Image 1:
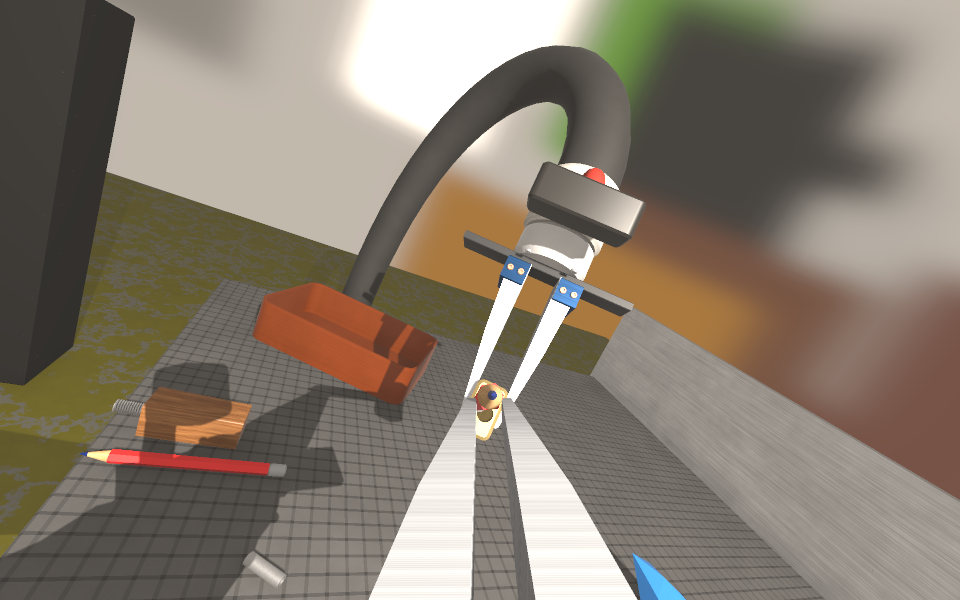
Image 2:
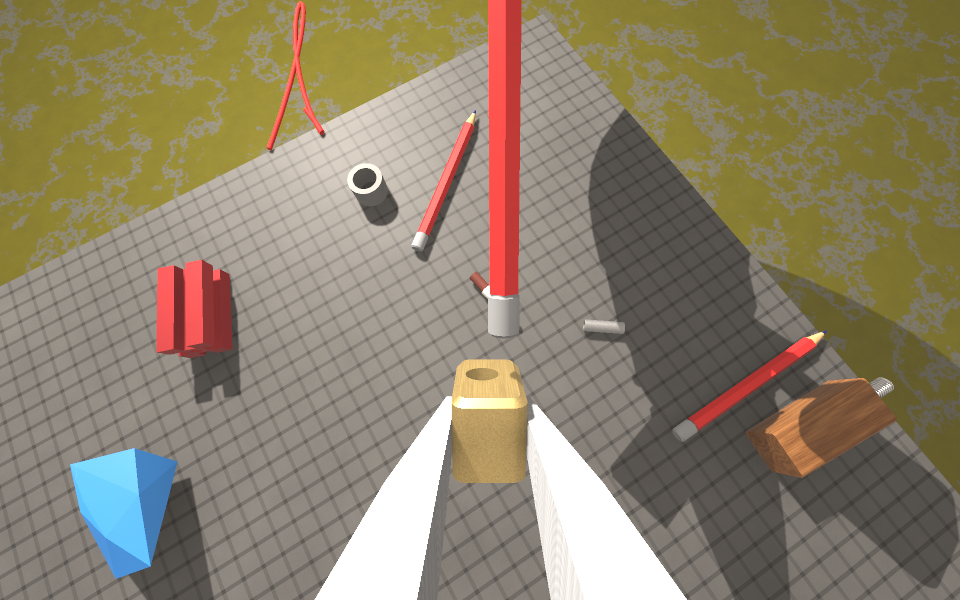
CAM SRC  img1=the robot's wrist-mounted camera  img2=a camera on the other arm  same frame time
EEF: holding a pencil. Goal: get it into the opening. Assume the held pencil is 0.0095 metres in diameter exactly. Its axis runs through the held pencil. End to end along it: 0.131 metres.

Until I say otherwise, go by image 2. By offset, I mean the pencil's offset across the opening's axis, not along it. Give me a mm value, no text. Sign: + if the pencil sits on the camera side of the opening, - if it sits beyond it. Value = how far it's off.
4.0
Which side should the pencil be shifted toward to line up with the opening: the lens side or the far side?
the far side
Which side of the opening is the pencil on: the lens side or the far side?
the lens side
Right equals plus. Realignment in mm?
-6.7 mm
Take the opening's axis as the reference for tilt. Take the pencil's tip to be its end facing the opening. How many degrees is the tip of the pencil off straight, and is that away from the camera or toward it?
2°, away from the camera
